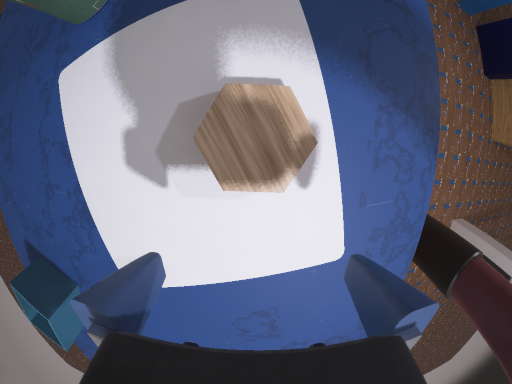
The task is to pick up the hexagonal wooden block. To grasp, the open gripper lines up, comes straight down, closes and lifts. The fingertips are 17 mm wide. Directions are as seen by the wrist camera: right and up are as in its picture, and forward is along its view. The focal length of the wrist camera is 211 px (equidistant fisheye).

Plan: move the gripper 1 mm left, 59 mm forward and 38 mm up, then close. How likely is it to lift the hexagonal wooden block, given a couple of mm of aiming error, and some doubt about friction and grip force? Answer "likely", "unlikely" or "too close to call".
too close to call

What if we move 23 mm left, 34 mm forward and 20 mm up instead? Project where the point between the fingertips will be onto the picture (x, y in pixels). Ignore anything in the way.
[219, 222]

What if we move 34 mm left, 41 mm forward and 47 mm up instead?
[205, 182]
